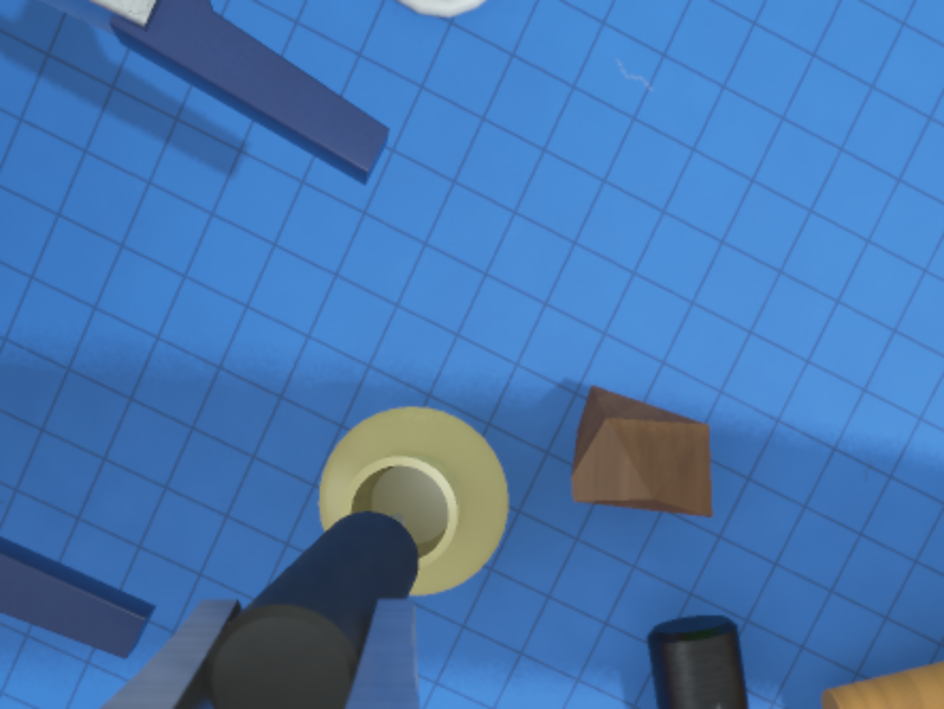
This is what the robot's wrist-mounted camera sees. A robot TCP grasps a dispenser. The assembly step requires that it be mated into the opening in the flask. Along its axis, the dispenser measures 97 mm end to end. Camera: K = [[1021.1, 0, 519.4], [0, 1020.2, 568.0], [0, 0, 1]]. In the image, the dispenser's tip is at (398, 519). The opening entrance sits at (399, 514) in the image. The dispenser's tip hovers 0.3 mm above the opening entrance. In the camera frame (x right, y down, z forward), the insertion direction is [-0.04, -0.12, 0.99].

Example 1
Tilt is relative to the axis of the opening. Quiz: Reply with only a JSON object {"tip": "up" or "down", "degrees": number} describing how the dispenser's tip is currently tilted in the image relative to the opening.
{"tip": "up", "degrees": 5}

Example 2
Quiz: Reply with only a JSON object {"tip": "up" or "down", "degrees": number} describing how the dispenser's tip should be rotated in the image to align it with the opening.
{"tip": "down", "degrees": 5}

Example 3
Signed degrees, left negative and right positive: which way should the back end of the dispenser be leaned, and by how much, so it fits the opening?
+2°

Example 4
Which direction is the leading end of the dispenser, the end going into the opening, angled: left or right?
right

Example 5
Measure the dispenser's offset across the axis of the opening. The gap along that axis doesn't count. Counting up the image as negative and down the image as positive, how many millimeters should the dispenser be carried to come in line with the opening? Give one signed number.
-1.0 mm

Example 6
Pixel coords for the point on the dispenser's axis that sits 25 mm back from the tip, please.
(380, 544)

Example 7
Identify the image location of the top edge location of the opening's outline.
(399, 465)

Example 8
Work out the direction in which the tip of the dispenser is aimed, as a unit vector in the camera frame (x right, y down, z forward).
[0.00, -0.21, 0.98]

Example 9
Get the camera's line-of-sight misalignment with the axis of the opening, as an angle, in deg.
6

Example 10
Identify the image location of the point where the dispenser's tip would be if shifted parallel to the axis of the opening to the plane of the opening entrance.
(398, 519)

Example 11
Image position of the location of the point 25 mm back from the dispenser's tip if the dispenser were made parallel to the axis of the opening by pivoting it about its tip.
(386, 530)
